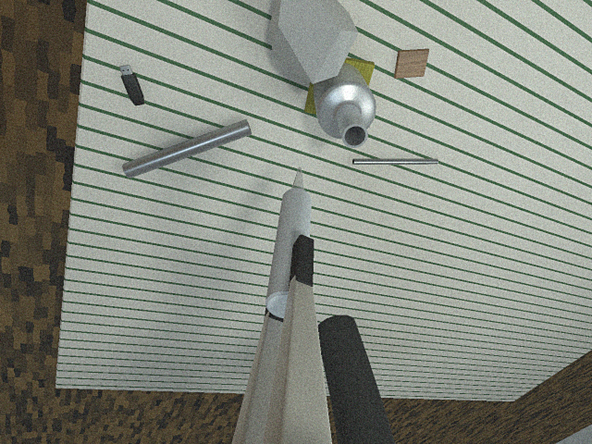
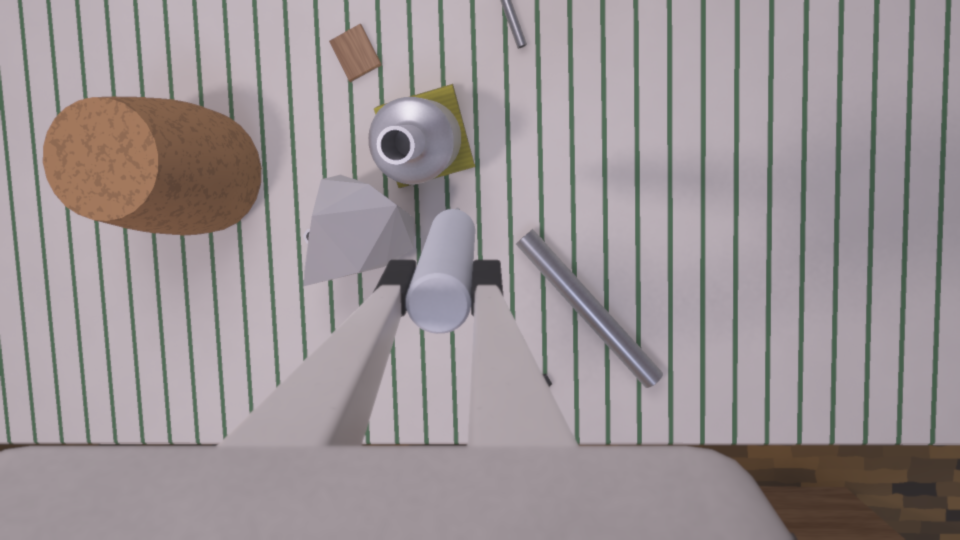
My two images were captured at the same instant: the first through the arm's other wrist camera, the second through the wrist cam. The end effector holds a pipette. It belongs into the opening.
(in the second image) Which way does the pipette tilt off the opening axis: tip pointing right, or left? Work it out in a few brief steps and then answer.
Tip at (457, 209)
50 mm back along its center line: (451, 239)
If it were straight, that would be at (446, 230)
The difference has a component of 4.8 px right
At about 2.73 px/mm, that's 4.8 / 2.73 = 1.8 mm
Its tail end leans asin(1.8 / 50) = 2° that way, so its tip points left
So: left
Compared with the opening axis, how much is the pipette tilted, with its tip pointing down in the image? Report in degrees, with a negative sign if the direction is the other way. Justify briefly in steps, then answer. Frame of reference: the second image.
Tip at (457, 209)
50 mm back along its center line: (451, 239)
If it were straight, that would be at (446, 230)
The difference has a component of 8.7 px down in the image
At about 2.69 px/mm, that's 8.7 / 2.69 = 3.2 mm
Its tail end leans asin(3.2 / 50) = 4° that way, so its tip points up in the image
So: -4
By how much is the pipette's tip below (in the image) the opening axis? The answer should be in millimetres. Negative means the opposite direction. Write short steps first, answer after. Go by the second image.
Tip at (457, 209), opening at (395, 145)
Gap along the axis ≈ 17.3 mm
Pushed straight in, it lands at (460, 203)
Its miss has a component of 58.6 px down in the image
Scale that way ≈ 2.14 px/mm
Offset = 58.6 / 2.14 = 27.4 mm
So: 27.4
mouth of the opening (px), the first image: (355, 136)
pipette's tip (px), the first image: (299, 168)
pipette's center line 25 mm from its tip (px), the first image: (297, 188)
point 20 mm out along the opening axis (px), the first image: (359, 149)
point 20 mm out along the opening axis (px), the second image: (387, 147)
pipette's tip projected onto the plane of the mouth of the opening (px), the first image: (299, 156)
